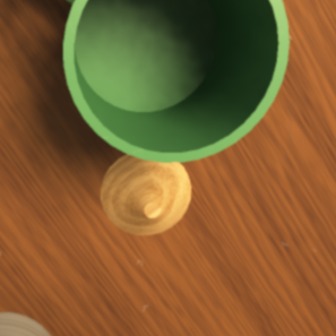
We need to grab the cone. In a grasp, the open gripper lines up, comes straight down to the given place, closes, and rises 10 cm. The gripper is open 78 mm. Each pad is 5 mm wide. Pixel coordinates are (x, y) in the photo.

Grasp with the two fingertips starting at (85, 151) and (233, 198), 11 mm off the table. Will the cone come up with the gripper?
No.
